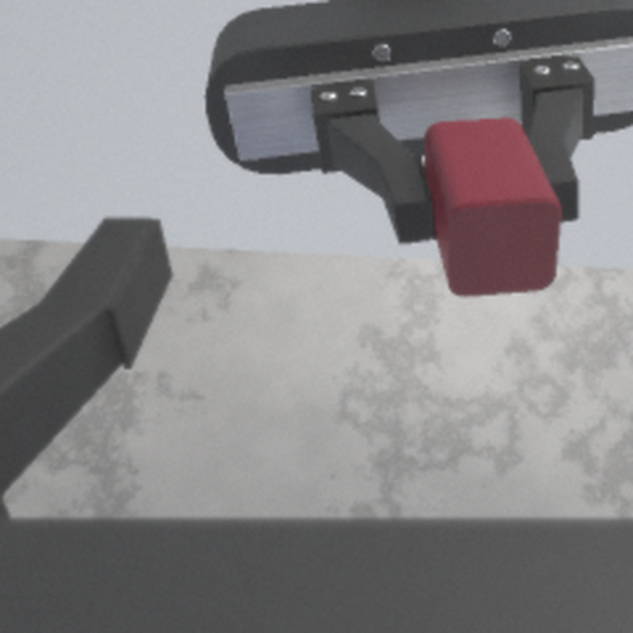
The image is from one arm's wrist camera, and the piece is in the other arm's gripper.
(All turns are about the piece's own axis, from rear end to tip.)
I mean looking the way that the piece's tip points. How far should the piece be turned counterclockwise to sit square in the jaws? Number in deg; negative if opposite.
-4.2
